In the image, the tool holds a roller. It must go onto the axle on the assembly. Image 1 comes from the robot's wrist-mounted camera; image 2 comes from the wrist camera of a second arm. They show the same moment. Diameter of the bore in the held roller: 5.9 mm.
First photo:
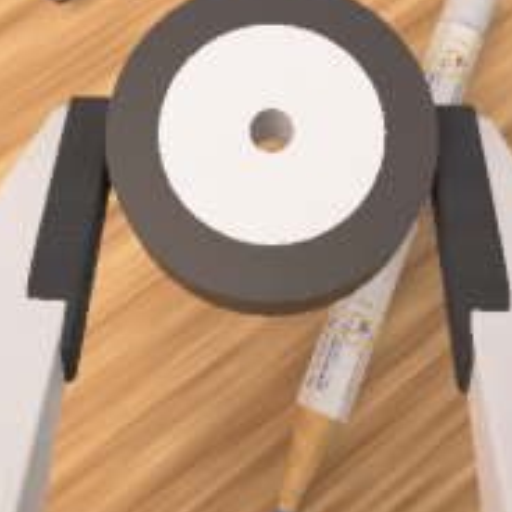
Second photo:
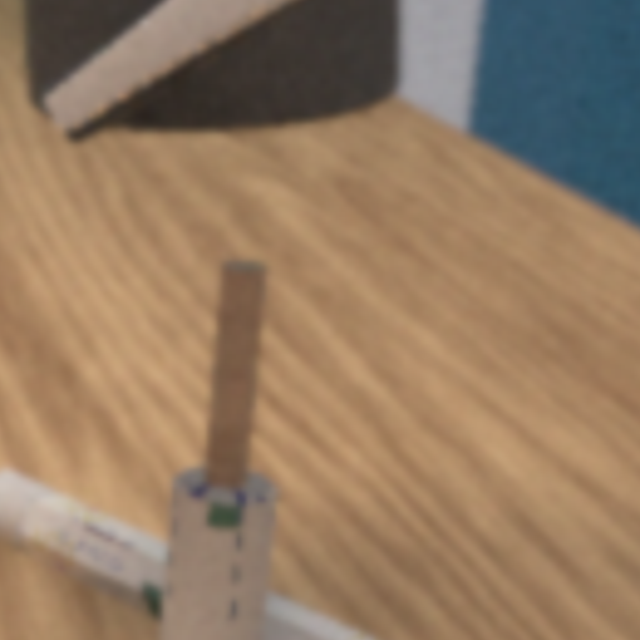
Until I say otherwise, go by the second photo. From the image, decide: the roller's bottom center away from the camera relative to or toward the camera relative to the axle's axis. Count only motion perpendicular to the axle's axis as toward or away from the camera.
Toward
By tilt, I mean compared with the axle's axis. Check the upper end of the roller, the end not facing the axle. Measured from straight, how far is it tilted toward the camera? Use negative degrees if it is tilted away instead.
2°
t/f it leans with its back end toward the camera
true
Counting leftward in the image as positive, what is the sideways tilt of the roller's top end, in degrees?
6°
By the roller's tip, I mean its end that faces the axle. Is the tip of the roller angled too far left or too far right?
Too far right
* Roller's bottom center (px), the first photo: x=271, y=160
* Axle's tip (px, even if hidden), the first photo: x=325, y=194
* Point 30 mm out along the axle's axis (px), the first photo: x=353, y=164
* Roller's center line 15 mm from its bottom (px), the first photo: x=271, y=131
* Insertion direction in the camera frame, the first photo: [-0.08, 0.32, 0.95]
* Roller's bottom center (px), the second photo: x=212, y=94
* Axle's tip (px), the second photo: x=244, y=265
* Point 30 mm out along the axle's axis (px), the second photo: x=266, y=21
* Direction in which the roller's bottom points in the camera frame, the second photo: [0.06, 0.95, 0.31]
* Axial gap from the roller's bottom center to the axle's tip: 22 mm
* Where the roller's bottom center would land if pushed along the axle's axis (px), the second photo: x=197, y=280
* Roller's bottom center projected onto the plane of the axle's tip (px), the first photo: x=259, y=183
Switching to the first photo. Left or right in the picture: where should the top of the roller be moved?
Right
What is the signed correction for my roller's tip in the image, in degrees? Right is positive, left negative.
-4°
